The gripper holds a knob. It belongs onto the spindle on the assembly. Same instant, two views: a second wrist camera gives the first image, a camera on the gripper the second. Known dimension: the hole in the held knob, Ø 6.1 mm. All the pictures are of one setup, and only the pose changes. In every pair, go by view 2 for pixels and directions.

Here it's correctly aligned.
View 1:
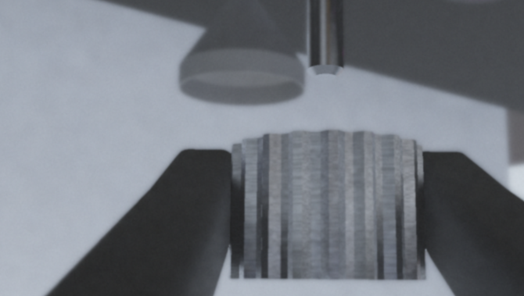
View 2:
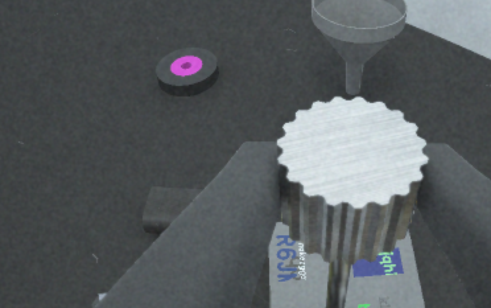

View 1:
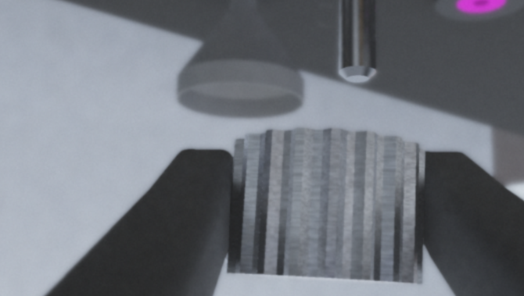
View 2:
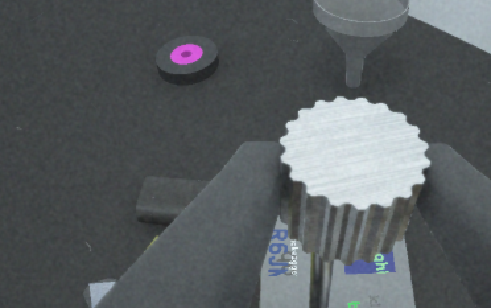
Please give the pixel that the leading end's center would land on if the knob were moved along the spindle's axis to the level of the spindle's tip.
(341, 233)

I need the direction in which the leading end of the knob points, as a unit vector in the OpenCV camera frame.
[-0.06, 0.68, 0.73]

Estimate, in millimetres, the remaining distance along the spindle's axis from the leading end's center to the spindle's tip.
10.5 mm

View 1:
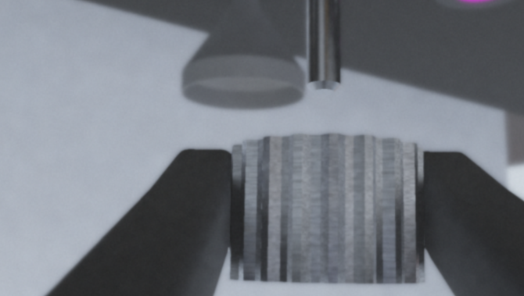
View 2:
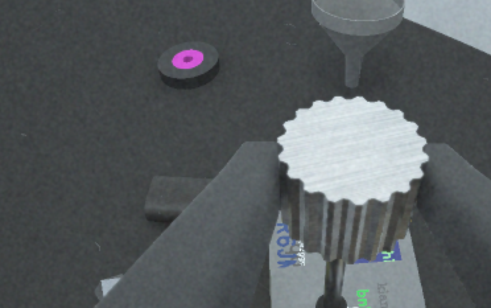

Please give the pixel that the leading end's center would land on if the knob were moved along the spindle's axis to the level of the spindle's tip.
(343, 236)

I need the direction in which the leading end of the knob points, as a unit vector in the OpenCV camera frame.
[-0.02, 0.70, 0.71]

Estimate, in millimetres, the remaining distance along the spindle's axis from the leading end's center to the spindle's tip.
11.3 mm
